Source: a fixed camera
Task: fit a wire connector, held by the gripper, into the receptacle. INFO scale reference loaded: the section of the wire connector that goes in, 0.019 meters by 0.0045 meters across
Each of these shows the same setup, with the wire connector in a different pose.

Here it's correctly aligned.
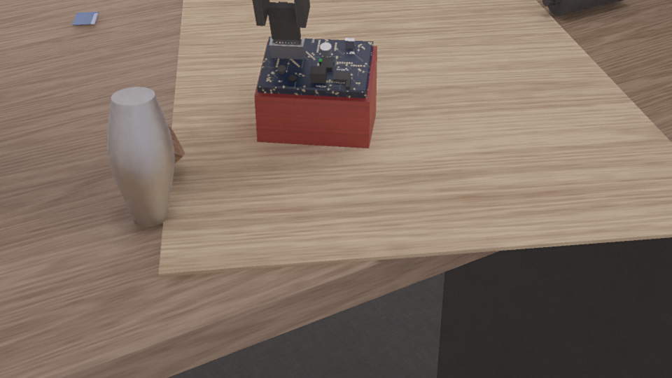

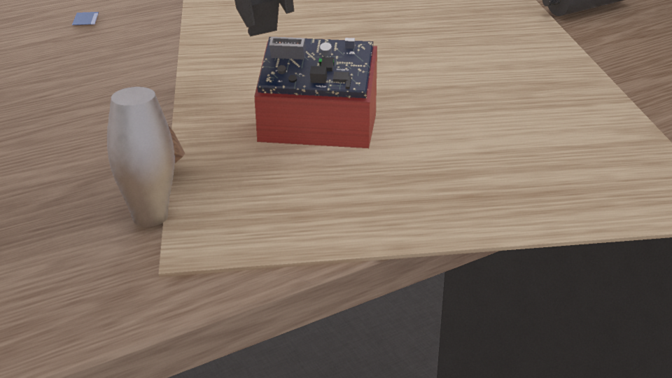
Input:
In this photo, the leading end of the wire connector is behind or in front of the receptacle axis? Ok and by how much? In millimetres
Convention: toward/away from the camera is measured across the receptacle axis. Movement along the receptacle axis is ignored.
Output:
behind, 3 mm
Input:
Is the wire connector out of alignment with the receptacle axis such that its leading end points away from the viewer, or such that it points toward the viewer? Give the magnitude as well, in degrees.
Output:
away, 3°
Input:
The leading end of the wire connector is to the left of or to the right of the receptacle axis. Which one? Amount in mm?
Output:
left, 15 mm
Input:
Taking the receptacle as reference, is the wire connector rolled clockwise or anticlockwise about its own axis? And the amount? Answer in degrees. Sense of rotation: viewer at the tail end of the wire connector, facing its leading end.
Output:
anticlockwise, 31°
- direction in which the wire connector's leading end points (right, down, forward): [-0.12, 0.57, 0.81]

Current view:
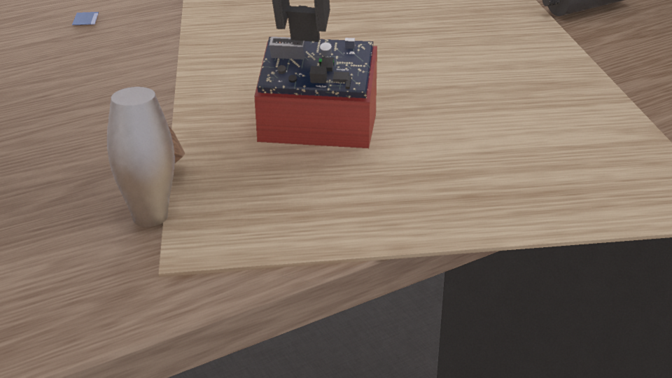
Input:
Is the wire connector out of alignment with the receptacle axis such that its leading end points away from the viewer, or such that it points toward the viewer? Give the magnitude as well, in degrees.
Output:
away, 6°
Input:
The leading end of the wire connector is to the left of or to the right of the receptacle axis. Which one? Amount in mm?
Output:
right, 12 mm
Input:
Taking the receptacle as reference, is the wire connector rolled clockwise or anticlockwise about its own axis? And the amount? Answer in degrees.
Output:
clockwise, 1°
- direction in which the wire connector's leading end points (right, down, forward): [0.05, 0.51, 0.86]

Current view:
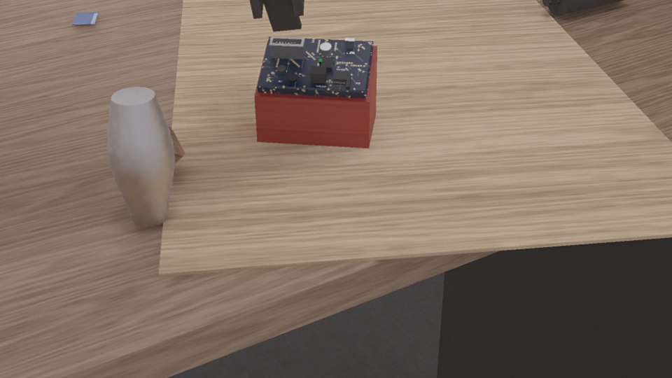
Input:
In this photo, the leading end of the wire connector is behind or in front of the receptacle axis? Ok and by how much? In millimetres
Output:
behind, 1 mm
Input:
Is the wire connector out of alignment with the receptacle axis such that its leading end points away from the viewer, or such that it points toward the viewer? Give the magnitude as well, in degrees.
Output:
toward, 2°
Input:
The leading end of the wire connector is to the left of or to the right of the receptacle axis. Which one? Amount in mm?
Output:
right, 1 mm
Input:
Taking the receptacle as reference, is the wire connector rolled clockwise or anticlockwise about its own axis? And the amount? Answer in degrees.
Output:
anticlockwise, 2°
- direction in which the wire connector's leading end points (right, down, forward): [0.20, 0.60, 0.77]

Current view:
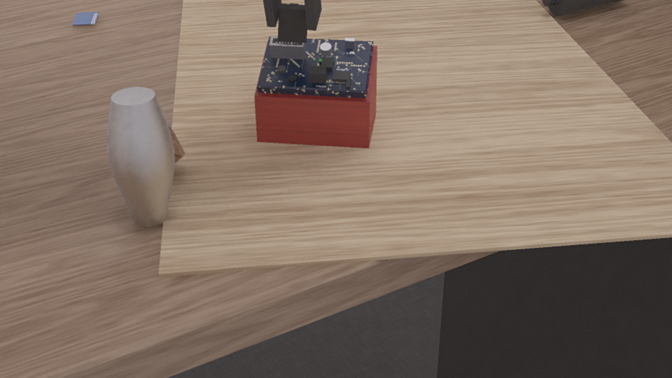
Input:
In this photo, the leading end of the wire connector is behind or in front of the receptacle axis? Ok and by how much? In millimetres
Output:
in front, 1 mm
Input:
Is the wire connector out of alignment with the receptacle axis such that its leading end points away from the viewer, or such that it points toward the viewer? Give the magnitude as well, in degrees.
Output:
toward, 1°
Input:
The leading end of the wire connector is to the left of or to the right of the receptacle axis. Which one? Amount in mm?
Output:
right, 3 mm
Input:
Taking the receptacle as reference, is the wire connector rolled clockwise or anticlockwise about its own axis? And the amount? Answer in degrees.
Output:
anticlockwise, 7°
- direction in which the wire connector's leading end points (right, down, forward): [-0.08, 0.62, 0.78]

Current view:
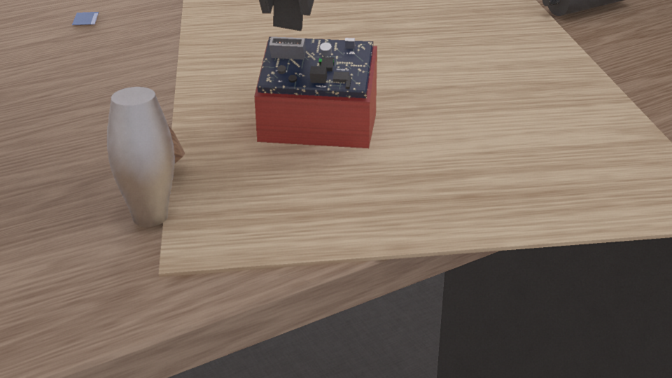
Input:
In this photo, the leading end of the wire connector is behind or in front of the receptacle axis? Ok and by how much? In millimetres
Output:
behind, 4 mm
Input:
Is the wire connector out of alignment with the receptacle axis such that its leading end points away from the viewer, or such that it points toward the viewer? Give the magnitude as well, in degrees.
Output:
toward, 5°
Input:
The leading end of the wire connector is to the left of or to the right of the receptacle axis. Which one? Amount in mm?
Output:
right, 2 mm
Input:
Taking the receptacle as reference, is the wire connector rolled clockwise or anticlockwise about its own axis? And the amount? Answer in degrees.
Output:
clockwise, 4°
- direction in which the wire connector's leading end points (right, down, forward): [-0.07, 0.68, 0.73]

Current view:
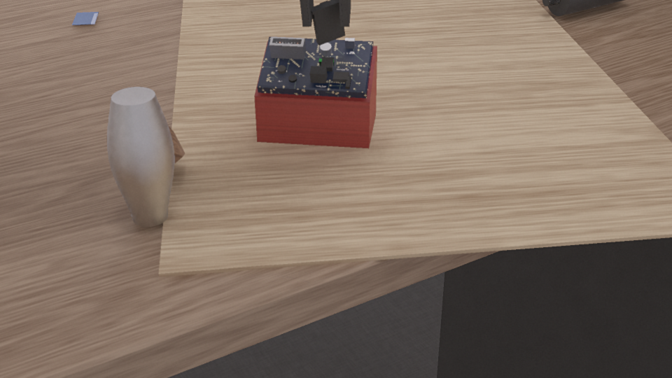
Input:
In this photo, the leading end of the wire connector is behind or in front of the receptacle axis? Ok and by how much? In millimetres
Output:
in front, 8 mm
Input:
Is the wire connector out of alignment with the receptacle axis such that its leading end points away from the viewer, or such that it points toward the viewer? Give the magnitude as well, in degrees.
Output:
toward, 4°
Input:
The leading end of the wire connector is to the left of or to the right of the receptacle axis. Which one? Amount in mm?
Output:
right, 29 mm
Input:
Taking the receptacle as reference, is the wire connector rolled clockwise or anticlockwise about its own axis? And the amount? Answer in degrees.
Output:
anticlockwise, 32°
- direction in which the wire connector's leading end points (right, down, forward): [0.11, 0.65, 0.76]

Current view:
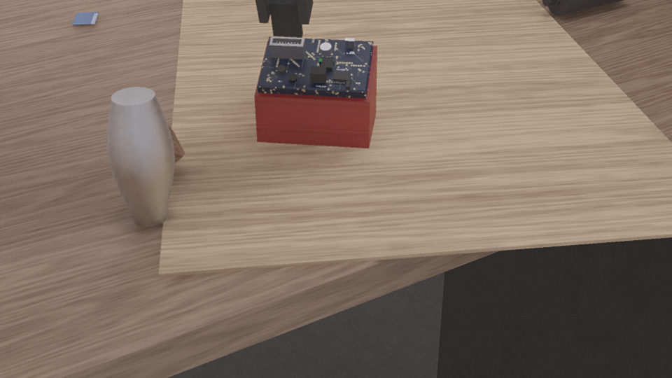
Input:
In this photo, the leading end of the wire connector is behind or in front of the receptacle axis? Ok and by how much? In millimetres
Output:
in front, 6 mm
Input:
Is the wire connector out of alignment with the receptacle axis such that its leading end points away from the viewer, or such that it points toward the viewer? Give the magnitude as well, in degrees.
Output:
0°
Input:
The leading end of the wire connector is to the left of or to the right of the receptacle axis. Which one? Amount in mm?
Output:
right, 1 mm
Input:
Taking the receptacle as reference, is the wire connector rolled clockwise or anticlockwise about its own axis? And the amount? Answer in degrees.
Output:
0°
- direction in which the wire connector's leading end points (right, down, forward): [0.04, 0.60, 0.80]
